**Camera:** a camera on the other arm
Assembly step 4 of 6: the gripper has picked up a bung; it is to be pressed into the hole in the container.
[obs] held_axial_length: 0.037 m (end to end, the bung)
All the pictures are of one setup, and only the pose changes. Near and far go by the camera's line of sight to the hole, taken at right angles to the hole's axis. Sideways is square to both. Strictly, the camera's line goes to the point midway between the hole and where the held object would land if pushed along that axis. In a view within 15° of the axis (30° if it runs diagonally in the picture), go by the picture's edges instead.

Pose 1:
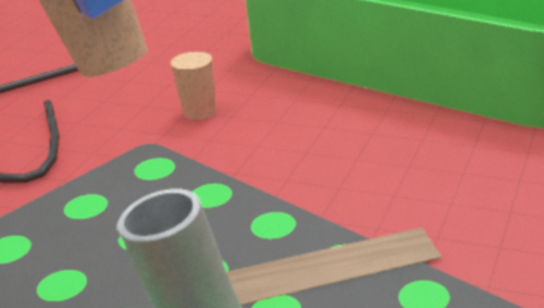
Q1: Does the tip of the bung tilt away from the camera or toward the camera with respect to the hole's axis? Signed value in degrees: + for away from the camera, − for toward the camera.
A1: -7
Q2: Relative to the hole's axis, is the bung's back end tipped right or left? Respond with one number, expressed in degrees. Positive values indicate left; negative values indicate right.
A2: 3
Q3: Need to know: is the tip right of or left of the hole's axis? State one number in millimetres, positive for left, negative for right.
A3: -5.2
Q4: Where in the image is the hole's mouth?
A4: (158, 213)
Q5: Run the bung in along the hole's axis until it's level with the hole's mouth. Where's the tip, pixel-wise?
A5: (173, 209)
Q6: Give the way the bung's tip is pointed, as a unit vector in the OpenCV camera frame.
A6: [0.27, 0.82, 0.50]
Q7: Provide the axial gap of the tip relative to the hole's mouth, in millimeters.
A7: 57.1 mm

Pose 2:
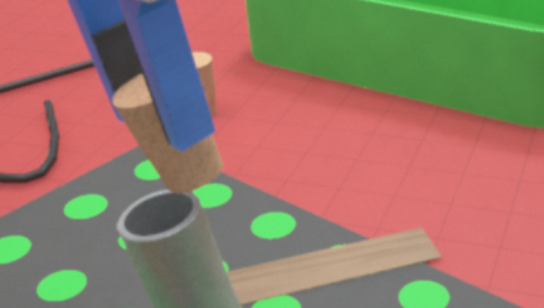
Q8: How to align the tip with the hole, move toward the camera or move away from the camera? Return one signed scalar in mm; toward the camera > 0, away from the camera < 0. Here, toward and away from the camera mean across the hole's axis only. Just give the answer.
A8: 6.8
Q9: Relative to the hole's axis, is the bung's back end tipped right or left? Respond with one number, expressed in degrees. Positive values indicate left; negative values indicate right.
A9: 6
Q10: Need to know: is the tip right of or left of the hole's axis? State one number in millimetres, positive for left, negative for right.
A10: -16.4
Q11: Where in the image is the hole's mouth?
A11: (158, 213)
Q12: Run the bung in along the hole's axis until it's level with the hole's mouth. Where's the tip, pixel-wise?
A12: (199, 187)
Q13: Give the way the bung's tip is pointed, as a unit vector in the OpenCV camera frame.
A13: [0.30, 0.76, 0.58]
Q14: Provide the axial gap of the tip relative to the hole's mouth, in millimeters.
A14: 5.8 mm

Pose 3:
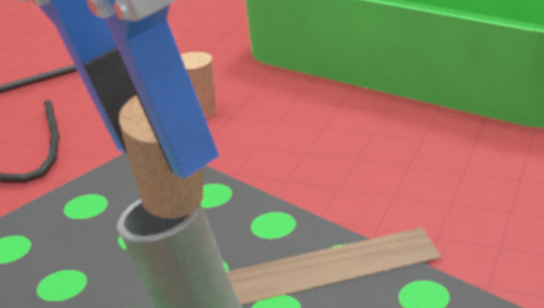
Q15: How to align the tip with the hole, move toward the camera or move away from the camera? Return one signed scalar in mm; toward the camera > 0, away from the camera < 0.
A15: 2.1
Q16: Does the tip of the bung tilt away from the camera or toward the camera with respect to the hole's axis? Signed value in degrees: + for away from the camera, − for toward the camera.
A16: 16
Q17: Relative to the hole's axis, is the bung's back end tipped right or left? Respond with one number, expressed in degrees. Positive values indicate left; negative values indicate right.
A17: -9
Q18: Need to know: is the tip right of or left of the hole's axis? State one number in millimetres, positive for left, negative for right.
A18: -6.7
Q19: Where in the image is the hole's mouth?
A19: (158, 213)
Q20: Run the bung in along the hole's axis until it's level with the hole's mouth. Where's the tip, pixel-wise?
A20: (175, 203)
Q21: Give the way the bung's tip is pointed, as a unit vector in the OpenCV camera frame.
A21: [-0.06, 0.67, 0.74]
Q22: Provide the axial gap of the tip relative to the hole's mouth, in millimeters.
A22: 3.5 mm

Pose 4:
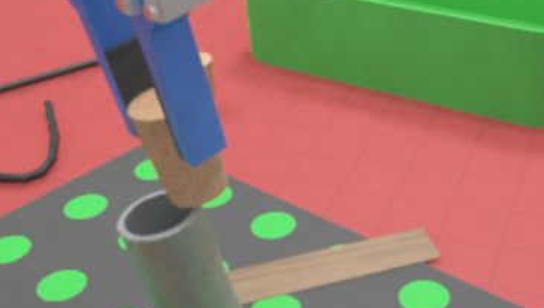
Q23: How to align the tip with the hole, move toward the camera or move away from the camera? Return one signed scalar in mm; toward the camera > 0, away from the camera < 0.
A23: 5.5
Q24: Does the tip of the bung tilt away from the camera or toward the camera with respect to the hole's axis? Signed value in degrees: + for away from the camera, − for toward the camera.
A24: 0
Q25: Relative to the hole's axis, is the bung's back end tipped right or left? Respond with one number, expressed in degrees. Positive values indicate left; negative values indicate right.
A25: 0
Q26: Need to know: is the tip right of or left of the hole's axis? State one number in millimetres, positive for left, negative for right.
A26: -15.9
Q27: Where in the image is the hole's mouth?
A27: (158, 213)
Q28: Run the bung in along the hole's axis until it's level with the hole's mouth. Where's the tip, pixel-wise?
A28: (199, 190)
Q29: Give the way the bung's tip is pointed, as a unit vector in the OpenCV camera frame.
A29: [0.19, 0.79, 0.59]
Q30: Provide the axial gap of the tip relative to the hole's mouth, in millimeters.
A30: 0.1 mm

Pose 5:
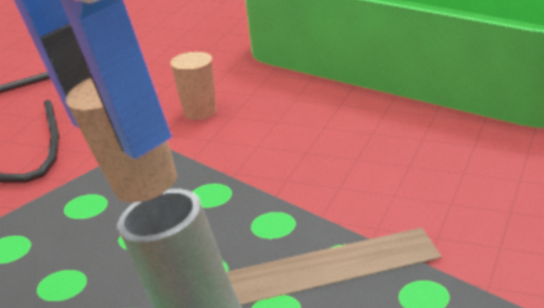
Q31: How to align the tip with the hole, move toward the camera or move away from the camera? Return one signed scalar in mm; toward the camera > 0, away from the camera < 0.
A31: 0.0
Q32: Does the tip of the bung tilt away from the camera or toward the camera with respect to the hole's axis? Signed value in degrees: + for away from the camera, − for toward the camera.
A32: 0
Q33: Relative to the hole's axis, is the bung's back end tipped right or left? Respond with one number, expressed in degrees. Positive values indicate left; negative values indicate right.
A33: 0
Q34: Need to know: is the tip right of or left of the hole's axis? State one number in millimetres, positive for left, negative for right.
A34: 0.0
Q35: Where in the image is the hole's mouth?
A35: (158, 213)
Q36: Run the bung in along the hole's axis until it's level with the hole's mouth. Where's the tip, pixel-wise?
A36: (158, 213)
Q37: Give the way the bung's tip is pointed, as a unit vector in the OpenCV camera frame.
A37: [0.19, 0.79, 0.59]
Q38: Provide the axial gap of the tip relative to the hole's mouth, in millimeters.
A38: 12.8 mm

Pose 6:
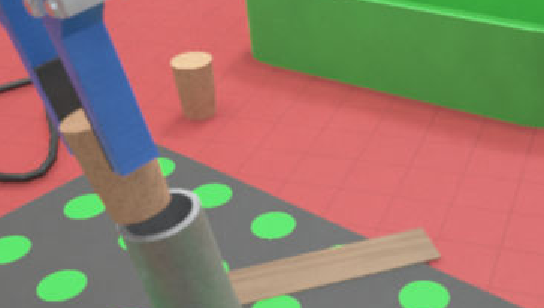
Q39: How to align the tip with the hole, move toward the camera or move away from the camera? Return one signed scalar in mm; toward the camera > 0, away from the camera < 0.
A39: 3.4
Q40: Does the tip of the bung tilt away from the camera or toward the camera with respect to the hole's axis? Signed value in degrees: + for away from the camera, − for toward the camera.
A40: -7
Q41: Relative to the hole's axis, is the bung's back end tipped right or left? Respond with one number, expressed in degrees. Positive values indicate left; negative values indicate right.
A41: 2
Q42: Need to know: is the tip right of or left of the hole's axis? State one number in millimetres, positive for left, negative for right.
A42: 4.5
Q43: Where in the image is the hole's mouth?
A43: (158, 213)
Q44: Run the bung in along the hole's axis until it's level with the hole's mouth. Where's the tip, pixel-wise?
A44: (144, 213)
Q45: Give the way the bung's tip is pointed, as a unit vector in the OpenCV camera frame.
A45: [0.26, 0.83, 0.50]
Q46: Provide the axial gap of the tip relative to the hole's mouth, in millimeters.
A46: 2.8 mm

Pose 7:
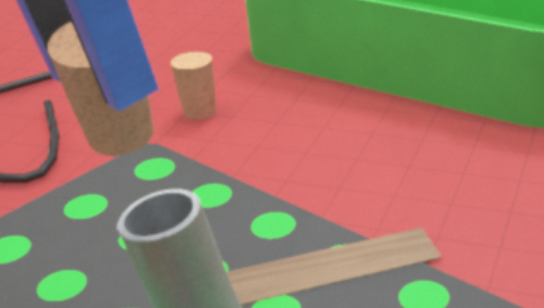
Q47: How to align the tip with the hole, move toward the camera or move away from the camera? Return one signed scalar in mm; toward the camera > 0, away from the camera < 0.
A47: 3.6
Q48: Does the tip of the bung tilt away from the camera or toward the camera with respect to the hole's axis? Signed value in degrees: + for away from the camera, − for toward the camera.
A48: 14
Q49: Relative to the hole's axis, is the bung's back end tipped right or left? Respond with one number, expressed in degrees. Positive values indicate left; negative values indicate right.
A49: -4
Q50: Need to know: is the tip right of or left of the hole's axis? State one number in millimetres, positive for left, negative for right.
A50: 1.4
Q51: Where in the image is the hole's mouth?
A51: (158, 213)
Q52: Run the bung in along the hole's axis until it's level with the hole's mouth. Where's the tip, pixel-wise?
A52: (152, 210)
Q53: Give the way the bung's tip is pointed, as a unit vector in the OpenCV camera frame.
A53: [0.02, 0.67, 0.74]
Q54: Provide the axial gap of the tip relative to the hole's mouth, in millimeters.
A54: 31.6 mm
